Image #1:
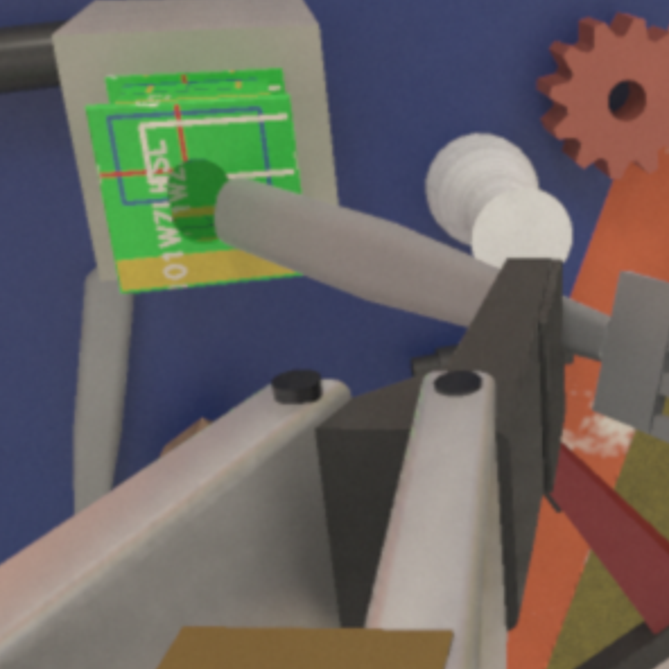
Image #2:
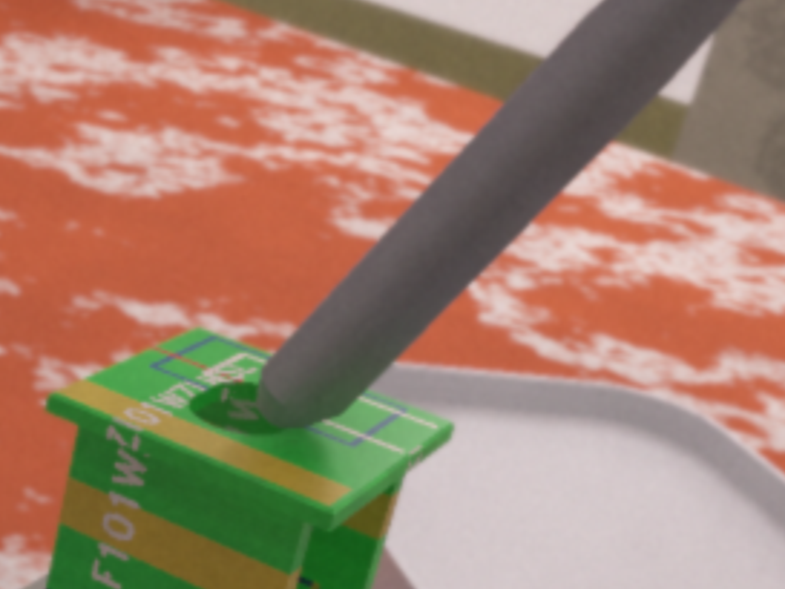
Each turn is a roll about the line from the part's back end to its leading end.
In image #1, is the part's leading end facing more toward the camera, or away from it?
away

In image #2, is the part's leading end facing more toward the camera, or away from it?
away

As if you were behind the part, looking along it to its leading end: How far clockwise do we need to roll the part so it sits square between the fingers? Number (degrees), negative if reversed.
-16

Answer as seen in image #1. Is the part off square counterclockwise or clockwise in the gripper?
clockwise

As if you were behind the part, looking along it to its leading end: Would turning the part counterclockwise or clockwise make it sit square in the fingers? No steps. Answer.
counterclockwise

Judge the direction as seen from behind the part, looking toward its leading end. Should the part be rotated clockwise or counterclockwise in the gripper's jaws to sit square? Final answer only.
counterclockwise
